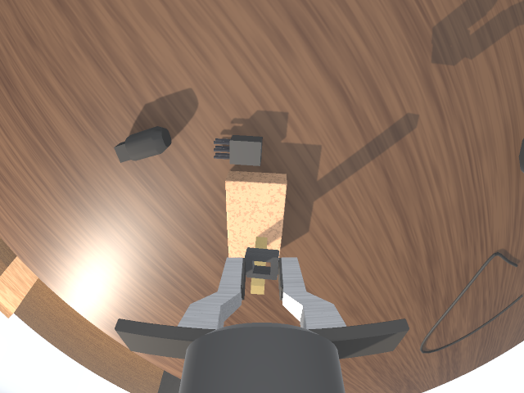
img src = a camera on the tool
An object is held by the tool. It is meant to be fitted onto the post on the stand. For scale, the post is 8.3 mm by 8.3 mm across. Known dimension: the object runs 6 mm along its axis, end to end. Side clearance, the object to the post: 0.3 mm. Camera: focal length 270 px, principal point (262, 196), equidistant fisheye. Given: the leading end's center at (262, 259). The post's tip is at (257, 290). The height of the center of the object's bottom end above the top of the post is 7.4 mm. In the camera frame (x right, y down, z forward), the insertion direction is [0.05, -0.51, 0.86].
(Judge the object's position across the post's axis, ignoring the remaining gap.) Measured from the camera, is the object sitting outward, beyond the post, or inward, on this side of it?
Inward
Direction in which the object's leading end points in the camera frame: [0.13, -0.51, 0.85]
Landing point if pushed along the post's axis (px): (263, 250)

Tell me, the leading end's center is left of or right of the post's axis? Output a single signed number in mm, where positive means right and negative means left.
+2

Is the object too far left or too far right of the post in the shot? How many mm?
Right, 2 mm

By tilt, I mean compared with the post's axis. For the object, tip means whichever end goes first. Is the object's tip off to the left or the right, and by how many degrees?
The right, 5°

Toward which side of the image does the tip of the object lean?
Right
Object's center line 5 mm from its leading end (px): (261, 266)
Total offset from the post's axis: 34 mm
